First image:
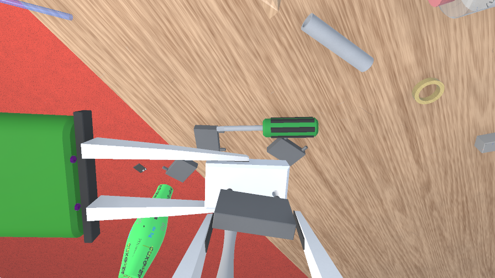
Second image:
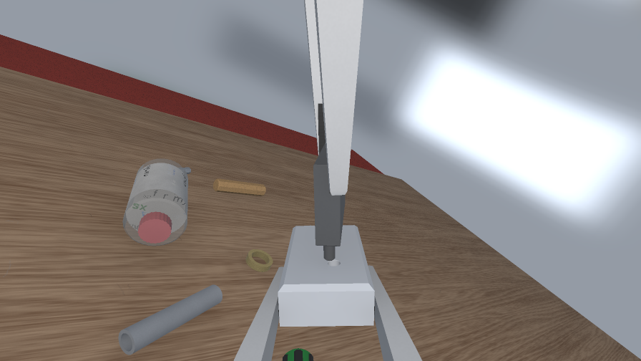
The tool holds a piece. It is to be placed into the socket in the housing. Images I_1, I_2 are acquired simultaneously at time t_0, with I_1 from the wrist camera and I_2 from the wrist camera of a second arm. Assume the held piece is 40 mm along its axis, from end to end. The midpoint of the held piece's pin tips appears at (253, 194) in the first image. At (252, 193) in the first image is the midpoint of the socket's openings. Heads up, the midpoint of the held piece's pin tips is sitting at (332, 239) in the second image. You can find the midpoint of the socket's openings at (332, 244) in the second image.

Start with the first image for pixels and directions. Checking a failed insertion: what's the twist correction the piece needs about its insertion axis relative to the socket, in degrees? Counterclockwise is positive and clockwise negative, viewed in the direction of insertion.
6.0°
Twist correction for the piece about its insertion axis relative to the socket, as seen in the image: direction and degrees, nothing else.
counterclockwise 6.0°
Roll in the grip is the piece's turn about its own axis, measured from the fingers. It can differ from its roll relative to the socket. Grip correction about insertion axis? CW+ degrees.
-11.2°
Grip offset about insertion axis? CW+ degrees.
+11.2°
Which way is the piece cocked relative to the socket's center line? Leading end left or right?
right
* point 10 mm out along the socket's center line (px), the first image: (253, 199)
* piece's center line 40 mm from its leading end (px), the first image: (254, 226)
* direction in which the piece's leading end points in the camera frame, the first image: [0.00, -0.20, 0.98]
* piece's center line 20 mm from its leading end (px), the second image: (332, 197)
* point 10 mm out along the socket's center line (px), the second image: (332, 224)
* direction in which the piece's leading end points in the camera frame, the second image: [0.02, 0.96, 0.29]
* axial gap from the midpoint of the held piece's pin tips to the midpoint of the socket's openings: 2.8 mm
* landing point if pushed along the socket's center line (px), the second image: (332, 244)
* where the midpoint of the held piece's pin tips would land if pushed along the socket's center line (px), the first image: (252, 193)
